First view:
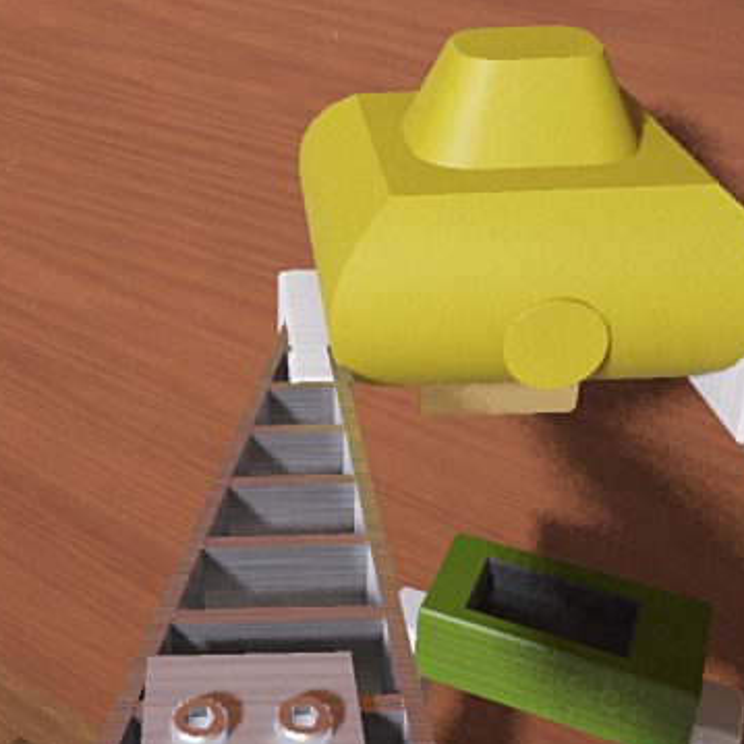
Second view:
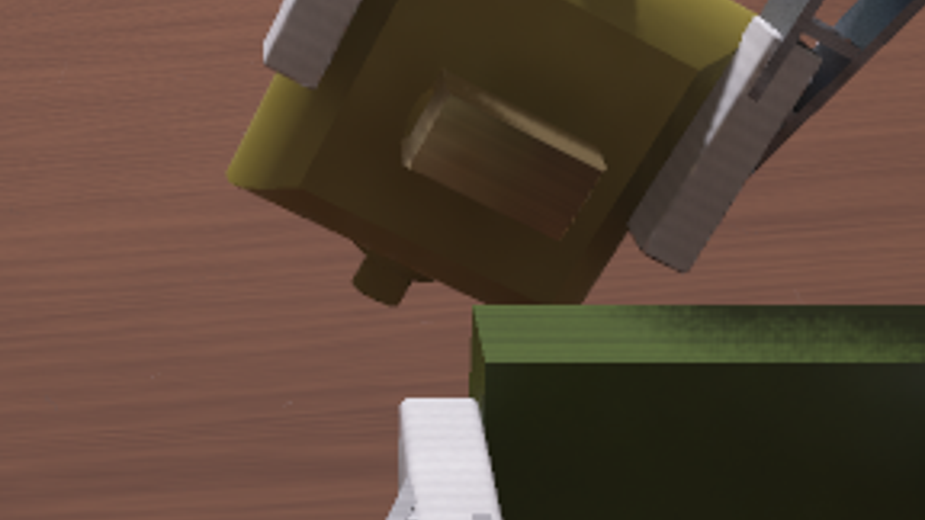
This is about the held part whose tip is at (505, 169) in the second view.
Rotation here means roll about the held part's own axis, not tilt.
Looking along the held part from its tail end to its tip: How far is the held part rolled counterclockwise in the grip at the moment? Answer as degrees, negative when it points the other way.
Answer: 0
